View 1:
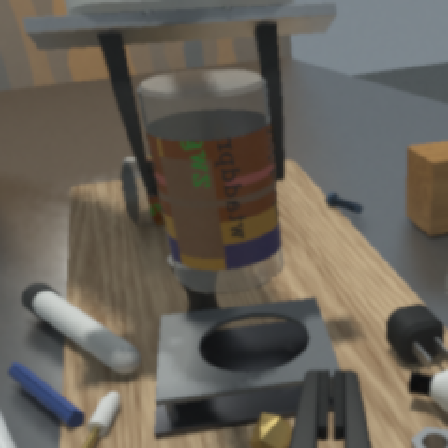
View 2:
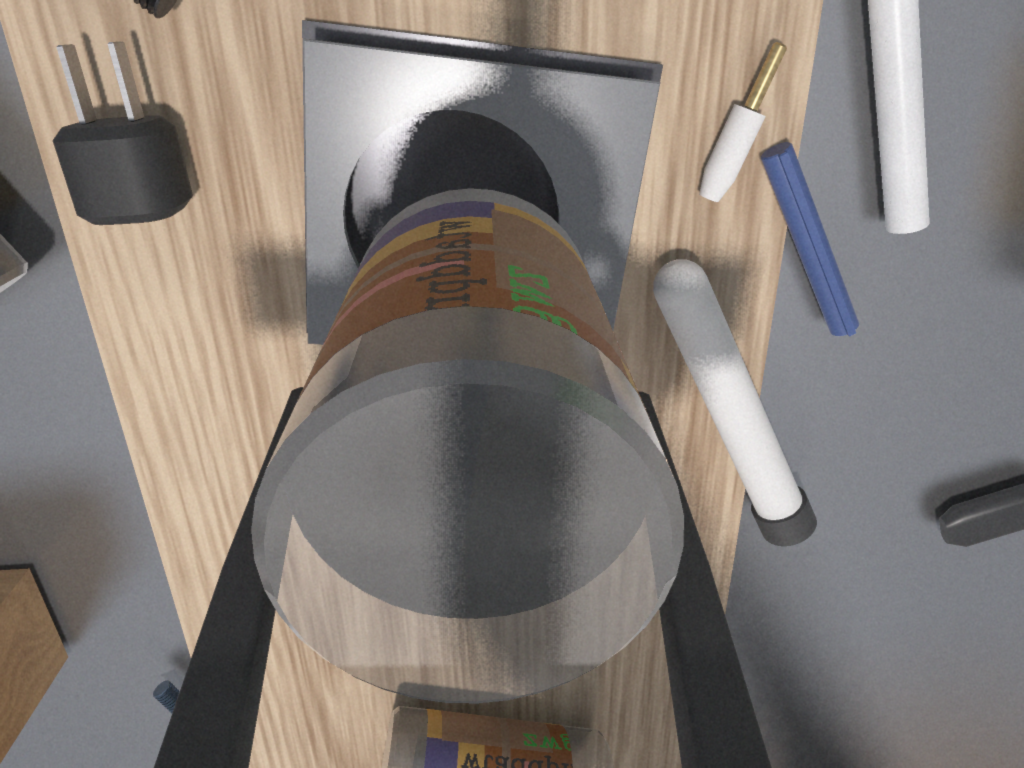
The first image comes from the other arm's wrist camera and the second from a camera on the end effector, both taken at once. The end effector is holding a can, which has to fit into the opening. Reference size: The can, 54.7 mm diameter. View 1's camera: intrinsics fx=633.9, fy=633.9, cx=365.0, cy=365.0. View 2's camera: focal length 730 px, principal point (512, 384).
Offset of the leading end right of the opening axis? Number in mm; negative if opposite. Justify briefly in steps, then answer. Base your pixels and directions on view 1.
Leading end at (230, 270), opening at (254, 340)
Gap along the axis ≈ 38.7 mm
Pushed straight in, it lands at (240, 334)
Its miss has a component of 13.3 px left
Scale that way ≈ 1.87 px/mm
Offset = 13.3 / 1.87 = 7.1 mm
Answer: -7.1

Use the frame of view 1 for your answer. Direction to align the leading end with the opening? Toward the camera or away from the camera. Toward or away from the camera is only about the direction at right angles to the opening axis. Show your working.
View 1: leading end at (230, 270), opening at (254, 340)
View 2: leading end at (474, 304), opening at (452, 224)
Let g be the gap along the axis, d the offset away from view 1's camera, and s the offset to the right in view 1
s ≈ -7.1 mm
In view 1 it looks 37.1 mm out along the axis: 0.85 g + 0.53 d + 0.01 s = 37.1
In view 2 it looks 17.5 mm out along the axis: 0.26 g + 0.96 d + 0.05 s = 17.5
Solving: g = 38.7 mm, d = 8.1 mm
Answer: Toward

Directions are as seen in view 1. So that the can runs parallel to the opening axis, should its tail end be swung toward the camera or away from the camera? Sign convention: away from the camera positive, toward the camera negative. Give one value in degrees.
0
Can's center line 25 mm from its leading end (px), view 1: (223, 224)
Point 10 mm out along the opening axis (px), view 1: (252, 324)
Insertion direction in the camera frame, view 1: [0.01, 0.82, 0.57]
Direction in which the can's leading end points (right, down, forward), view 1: [0.02, 0.82, 0.57]
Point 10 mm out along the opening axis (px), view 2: (450, 233)
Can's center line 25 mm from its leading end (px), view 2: (473, 347)
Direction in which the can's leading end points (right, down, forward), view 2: [-0.04, -0.46, 0.89]
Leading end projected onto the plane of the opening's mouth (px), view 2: (475, 255)

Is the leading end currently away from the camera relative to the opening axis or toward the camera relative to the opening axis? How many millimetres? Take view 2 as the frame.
8.2 mm away

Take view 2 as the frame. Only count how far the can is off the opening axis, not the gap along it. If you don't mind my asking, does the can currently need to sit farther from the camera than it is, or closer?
closer
